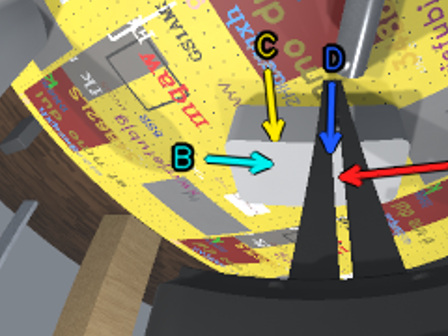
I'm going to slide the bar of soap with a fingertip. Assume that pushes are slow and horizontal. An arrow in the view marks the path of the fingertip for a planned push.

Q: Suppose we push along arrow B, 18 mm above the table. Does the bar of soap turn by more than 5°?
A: No.
